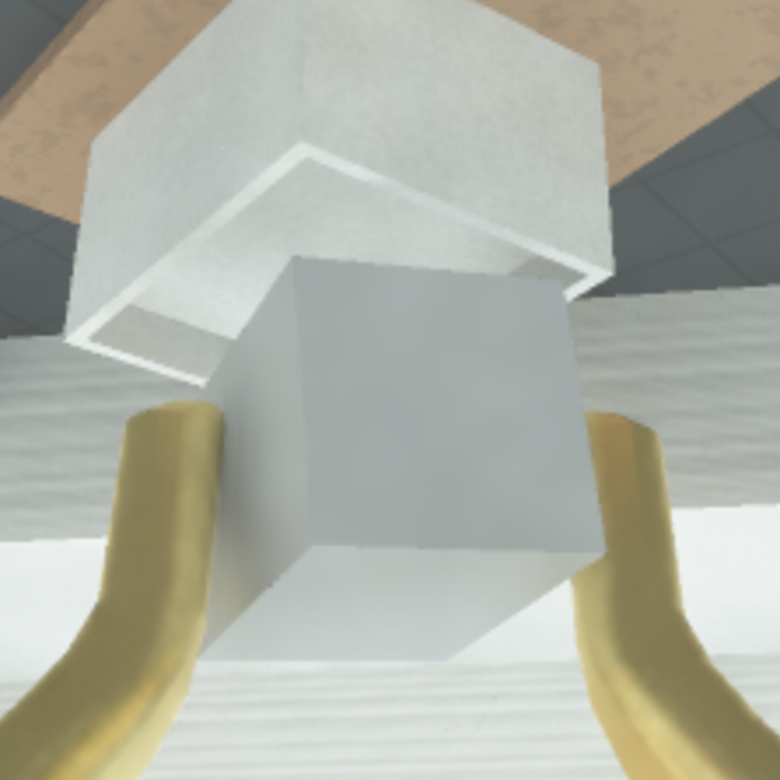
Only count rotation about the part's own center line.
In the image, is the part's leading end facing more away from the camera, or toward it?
away

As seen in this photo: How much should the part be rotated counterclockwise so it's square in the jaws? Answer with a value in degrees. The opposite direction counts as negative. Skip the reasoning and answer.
19

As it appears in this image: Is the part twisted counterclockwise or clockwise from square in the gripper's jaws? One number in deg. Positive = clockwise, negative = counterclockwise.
19

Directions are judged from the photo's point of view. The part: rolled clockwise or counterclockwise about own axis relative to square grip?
clockwise
